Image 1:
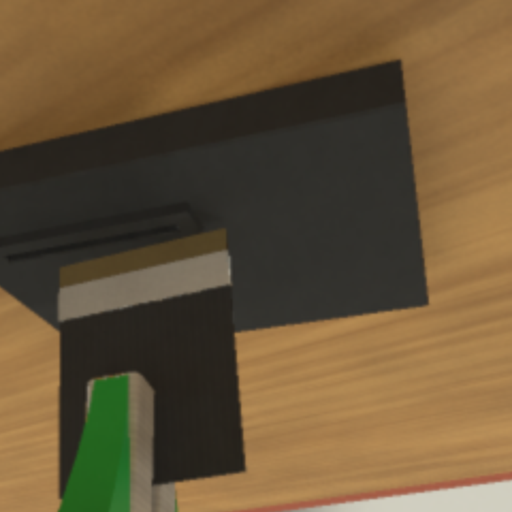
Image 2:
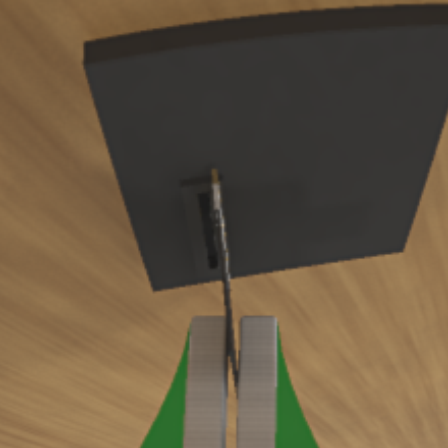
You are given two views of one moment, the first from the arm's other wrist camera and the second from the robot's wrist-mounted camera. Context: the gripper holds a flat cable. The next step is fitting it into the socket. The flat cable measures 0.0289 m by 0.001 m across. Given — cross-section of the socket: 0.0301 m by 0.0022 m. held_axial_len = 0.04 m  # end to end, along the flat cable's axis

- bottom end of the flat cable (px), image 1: (140, 250)
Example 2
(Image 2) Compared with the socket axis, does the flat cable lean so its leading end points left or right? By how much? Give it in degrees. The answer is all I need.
4° right
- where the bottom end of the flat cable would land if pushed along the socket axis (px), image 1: (140, 244)
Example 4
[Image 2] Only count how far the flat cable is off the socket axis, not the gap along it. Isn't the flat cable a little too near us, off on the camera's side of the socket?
Yes
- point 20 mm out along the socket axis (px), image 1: (87, 360)
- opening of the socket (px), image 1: (89, 244)
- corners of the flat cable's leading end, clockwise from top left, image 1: (60, 267), (223, 228), (225, 231), (63, 270)
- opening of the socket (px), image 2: (209, 234)
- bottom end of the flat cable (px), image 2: (220, 215)
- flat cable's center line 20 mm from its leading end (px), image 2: (227, 295)
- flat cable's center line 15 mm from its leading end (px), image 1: (143, 332)
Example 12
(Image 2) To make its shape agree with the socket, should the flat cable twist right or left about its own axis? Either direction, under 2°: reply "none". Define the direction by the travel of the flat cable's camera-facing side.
none
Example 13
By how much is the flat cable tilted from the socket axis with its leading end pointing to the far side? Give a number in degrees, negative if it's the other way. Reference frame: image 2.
3
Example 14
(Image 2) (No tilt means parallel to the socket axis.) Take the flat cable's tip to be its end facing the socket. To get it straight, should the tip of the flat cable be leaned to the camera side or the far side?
Lean it 3° to the camera side.
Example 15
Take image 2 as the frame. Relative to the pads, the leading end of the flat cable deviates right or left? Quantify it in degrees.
7° left
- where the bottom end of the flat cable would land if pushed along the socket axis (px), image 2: (219, 212)
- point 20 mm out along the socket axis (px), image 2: (222, 313)
